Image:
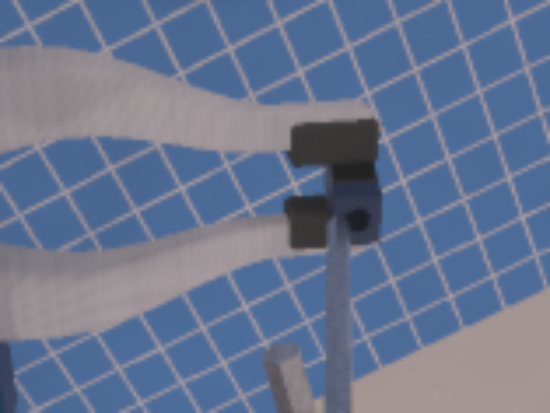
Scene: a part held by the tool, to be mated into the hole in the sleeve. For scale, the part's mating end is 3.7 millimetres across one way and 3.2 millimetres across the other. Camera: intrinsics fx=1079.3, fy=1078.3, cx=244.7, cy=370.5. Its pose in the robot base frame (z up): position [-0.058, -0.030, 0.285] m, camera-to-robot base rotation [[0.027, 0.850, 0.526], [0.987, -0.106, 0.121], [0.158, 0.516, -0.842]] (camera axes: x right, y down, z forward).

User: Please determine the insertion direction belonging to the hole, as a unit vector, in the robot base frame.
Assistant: [-0.04, 0.15, -0.99]
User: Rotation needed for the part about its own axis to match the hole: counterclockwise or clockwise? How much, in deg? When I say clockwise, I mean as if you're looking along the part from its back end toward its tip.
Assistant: Unclear from this view: probably between 26° clockwise and 13° counterclockwise. I'd look again from closer, or from another side.
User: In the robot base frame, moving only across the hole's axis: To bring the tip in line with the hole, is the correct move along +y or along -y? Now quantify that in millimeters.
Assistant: 3 mm +y
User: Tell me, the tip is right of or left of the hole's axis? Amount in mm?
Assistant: 3 mm left
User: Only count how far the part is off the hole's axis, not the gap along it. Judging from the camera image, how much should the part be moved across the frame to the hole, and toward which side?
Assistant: 3 mm toward the right
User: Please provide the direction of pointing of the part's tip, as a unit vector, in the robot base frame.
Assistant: [-0.05, 0.23, -0.97]
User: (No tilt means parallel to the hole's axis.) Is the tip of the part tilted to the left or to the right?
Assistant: The tip is tilted to the right.
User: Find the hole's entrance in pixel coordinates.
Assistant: (357, 220)
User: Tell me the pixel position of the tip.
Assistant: (338, 225)
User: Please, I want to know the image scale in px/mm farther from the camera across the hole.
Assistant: 5.7
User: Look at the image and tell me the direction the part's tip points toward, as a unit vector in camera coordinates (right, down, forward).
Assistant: [0.07, -0.57, 0.82]
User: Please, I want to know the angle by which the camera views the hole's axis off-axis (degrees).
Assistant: 27
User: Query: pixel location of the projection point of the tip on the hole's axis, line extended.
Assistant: (357, 221)
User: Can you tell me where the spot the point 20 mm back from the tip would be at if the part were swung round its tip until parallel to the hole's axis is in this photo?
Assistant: (348, 288)
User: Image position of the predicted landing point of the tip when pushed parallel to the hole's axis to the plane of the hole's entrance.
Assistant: (338, 224)
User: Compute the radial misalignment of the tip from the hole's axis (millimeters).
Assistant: 3
